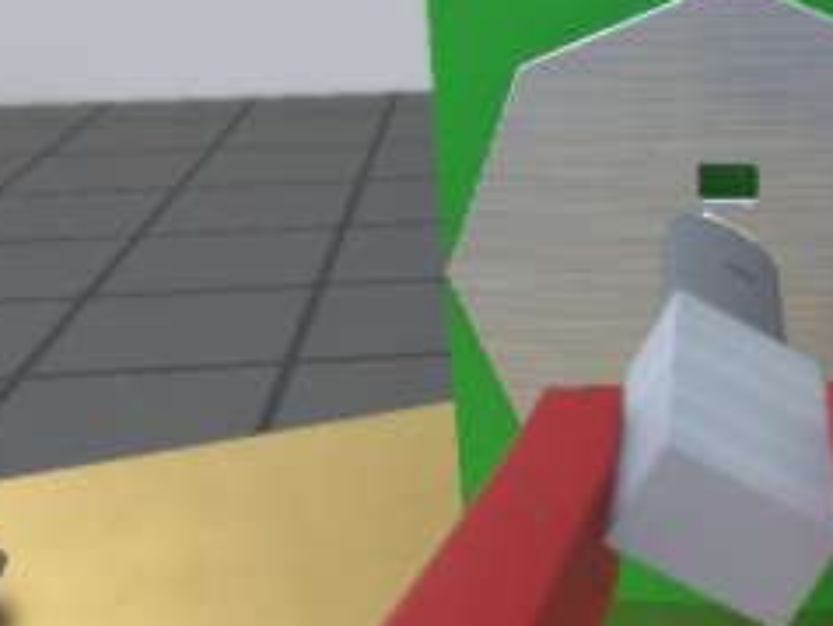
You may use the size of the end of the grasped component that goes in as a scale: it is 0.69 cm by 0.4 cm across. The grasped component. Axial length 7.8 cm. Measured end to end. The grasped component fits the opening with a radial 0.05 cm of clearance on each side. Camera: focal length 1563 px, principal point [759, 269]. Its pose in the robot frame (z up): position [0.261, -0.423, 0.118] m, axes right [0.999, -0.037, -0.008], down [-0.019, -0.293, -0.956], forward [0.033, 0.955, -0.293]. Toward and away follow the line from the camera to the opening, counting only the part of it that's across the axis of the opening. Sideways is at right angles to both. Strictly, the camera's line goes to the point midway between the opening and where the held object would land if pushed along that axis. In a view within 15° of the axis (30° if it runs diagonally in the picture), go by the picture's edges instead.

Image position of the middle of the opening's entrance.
[727, 182]

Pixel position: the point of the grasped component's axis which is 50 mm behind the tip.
[723, 395]

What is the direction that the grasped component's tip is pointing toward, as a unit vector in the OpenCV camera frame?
[-0.03, -0.31, 0.95]

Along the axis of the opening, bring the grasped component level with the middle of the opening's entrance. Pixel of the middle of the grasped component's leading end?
[739, 195]

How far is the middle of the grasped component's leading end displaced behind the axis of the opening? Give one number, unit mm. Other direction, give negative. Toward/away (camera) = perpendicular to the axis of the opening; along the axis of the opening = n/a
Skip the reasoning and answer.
0.9

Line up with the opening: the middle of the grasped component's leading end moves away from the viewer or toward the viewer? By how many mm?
Toward, 0.9 mm

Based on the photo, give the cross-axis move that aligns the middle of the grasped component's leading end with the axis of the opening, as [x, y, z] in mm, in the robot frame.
[-1.6, 0.2, 1.8]

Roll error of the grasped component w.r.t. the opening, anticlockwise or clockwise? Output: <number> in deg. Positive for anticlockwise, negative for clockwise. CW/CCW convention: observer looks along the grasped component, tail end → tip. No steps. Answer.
-31

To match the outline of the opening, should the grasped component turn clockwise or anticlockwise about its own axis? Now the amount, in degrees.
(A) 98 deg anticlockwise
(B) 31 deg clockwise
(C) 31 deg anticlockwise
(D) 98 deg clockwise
C

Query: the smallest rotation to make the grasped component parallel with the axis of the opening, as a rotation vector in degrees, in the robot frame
[-1, 0, -7]

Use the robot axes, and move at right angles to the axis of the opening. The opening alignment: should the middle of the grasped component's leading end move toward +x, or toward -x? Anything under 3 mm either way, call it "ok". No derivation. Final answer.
ok

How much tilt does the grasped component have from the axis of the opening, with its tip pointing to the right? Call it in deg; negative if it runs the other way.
-7

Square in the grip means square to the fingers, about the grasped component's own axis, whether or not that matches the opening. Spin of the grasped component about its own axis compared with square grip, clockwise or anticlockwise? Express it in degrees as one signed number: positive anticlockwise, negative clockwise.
-31

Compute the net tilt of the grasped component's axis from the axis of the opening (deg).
7 deg
